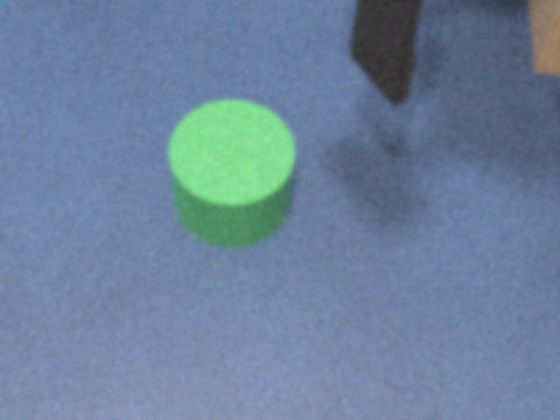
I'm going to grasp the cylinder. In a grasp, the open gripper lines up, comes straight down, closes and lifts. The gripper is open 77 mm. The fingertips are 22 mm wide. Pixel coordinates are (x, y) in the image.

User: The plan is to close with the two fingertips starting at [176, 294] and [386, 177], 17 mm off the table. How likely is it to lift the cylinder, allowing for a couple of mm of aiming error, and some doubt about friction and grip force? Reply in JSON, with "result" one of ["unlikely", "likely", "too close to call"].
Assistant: {"result": "unlikely"}
